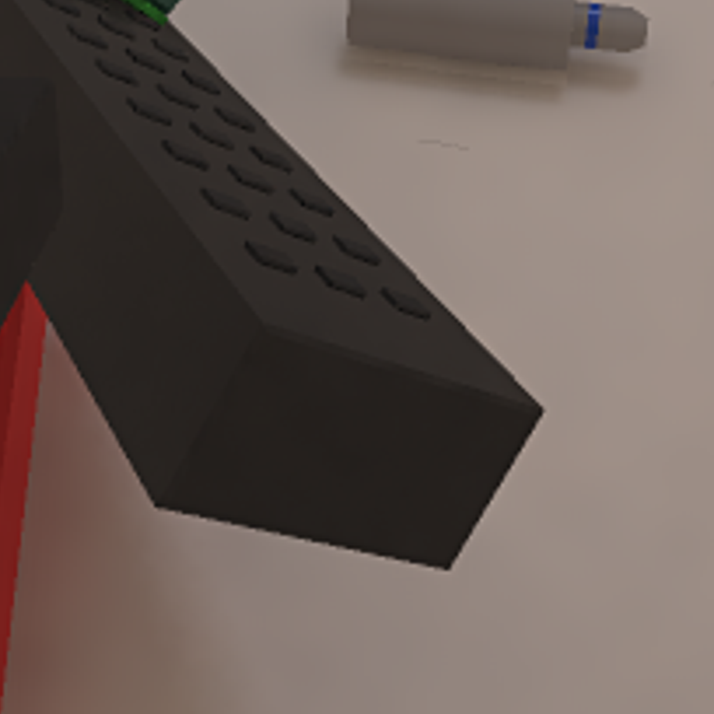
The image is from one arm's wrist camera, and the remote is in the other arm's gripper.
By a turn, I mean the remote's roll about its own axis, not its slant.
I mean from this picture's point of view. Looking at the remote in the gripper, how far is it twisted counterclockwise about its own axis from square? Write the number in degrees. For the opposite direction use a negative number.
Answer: +13

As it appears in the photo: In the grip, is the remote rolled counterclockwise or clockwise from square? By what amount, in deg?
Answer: counterclockwise, 13 deg

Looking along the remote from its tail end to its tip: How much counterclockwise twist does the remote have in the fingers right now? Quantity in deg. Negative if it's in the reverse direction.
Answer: -13

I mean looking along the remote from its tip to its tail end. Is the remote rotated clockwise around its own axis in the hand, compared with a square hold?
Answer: no
